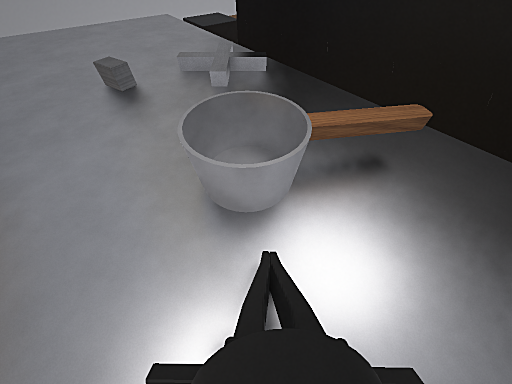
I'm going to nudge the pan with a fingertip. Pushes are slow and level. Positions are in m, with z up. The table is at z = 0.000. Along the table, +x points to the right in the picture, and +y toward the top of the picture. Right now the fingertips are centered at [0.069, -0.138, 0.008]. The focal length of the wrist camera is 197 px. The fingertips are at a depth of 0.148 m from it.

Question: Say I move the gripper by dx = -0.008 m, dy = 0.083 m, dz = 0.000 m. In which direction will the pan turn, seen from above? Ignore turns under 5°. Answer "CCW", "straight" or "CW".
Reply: straight

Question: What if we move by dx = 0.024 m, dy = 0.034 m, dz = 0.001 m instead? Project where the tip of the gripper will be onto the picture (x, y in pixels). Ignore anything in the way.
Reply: [295, 224]

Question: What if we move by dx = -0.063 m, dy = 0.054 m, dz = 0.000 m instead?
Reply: [198, 204]
